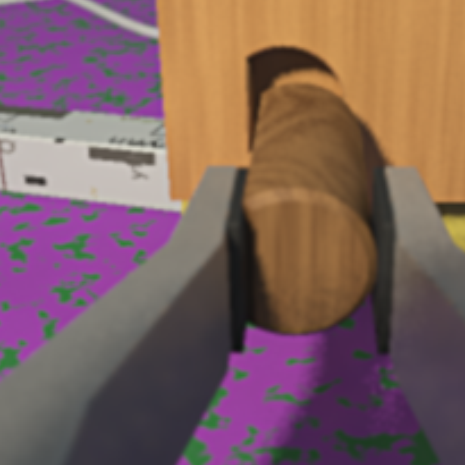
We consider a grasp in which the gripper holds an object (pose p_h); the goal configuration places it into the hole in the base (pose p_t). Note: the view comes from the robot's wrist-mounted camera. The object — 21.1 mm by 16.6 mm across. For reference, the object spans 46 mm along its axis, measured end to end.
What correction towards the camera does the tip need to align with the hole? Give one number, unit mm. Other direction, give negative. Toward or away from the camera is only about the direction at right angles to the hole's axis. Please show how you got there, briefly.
Tip at x=299, y=140, hole at x=283, y=107
Gap along the axis ≈ 8.7 mm
Pushed straight in, it lands at x=299, y=123
Its miss has a component of 14.9 px further from the camera
Scale that way ≈ 5.33 px/mm
Offset = 14.9 / 5.33 = 2.8 mm
Final answer: 2.8
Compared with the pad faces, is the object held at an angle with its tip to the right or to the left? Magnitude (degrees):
0°
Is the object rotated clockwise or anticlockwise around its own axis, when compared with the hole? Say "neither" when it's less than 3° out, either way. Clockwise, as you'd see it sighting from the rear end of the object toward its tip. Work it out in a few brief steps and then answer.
Across its tip, its midline runs from x=257, y=140 to x=340, y=140
Matched to the hole, that would run from x=257, y=140 to x=340, y=140
So it's rolled about 0°
Final answer: neither
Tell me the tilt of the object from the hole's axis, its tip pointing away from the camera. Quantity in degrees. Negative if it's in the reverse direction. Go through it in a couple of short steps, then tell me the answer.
If it were straight, the object would be seen about 20° from end-on
It's seen about 20° from end-on
Its rear end leans 20 - 20 = 0°
Final answer: 0
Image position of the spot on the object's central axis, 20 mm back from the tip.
x=296, y=186
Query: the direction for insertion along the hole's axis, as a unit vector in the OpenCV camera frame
[0.03, -0.42, 0.91]
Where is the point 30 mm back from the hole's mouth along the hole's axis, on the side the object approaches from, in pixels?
x=277, y=170
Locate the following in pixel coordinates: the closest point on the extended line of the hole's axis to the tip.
x=282, y=123
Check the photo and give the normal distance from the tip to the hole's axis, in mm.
4.1
